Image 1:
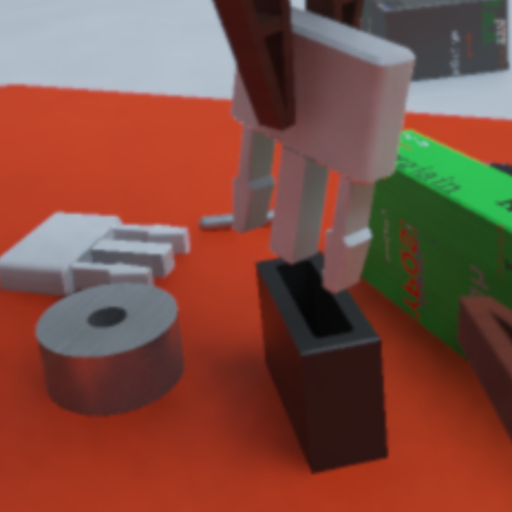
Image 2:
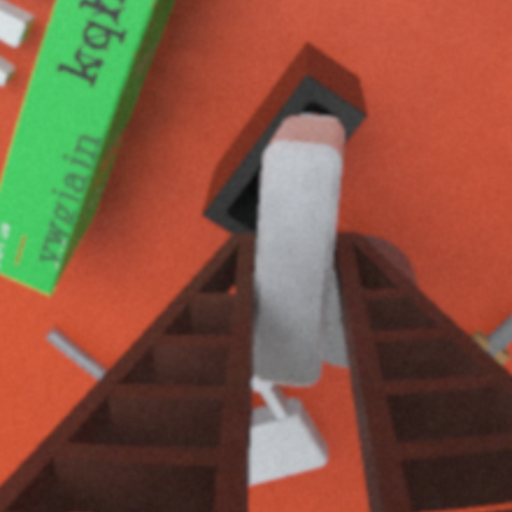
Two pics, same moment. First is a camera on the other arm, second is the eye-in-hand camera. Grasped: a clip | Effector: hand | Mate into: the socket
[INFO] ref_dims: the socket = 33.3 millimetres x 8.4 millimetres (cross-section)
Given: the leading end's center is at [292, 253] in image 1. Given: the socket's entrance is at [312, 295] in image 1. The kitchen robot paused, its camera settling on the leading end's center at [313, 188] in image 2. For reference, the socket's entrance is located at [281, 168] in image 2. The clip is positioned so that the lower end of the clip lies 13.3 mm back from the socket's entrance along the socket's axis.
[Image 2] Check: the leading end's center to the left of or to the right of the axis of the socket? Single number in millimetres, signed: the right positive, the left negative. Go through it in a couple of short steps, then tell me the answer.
Leading end at [313, 188], socket at [281, 168]
Gap along the axis ≈ 13.3 mm
Pushed straight in, it lands at [313, 161]
Its miss has a component of 31.3 px to the right
Scale that way ≈ 4.66 px/mm
Offset = 31.3 / 4.66 = 6.7 mm
Answer: 6.7
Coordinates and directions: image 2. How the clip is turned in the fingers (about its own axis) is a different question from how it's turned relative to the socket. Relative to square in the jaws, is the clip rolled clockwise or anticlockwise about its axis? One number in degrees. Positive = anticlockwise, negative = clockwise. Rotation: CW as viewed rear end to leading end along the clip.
-5
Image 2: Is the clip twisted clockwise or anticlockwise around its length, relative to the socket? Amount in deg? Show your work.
Across its leading end, its midline runs from [295, 186] to [332, 189]
Matched to the socket, that would run from [298, 177] to [329, 198]
So it's rolled about 31° anticlockwise
Answer: 31 degrees anticlockwise
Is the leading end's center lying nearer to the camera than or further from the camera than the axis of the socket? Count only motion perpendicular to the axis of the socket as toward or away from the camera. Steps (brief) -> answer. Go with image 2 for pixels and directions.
Image 2: leading end at [313, 188], socket at [281, 168]
Image 1: leading end at [292, 253], socket at [312, 295]
Let g be the gap along the axis, d the offset away from image 2's camera, and s the offset to the right in image 2
s ≈ 6.7 mm
In image 2 it looks 3.4 mm out along the axis: 0.42 g + 0.91 d - 0.05 s = 3.4
In image 1 it looks 8.6 mm out along the axis: 0.87 g + 0.33 d - 0.35 s = 8.6
Solving: g = 13.4 mm, d = -2.1 mm
Answer: Nearer
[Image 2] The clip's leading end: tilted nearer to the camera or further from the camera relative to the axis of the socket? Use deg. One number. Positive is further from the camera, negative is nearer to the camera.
12
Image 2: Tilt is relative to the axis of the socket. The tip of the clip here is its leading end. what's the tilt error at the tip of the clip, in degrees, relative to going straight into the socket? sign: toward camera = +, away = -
-12°
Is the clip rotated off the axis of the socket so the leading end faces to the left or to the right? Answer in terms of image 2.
Right
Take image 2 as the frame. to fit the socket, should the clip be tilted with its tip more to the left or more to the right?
left
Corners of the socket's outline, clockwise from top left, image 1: [274, 265], [310, 258], [356, 331], [314, 339]
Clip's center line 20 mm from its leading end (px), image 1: [305, 164]
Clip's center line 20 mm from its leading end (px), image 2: [306, 216]
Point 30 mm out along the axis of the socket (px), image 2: [276, 237]
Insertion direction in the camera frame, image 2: [0.01, -0.30, 0.96]
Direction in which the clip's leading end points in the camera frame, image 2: [0.08, -0.10, 0.99]
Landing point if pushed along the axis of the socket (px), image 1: [298, 312]
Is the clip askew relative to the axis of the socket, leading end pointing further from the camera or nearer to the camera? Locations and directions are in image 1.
Further
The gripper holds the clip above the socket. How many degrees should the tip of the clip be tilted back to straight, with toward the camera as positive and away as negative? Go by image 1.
+5°
